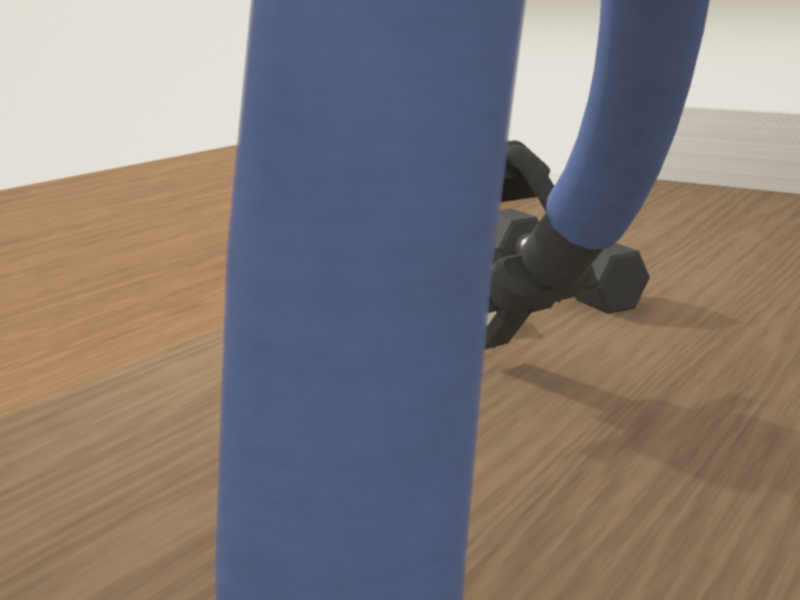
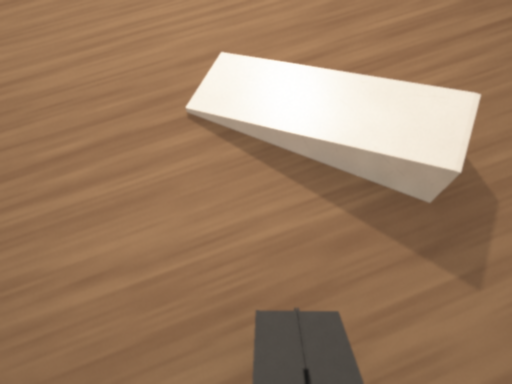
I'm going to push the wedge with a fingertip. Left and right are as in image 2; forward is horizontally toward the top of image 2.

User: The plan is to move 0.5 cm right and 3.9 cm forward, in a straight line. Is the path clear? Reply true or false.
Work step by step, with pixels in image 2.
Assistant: Path of the gripper's tip: (296, 320) to (305, 205)
Height above the table: 1.4 cm to 1.4 cm
Nothing is in the way.
Answer: true

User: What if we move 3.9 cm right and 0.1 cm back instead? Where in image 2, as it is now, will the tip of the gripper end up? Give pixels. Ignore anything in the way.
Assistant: (423, 324)
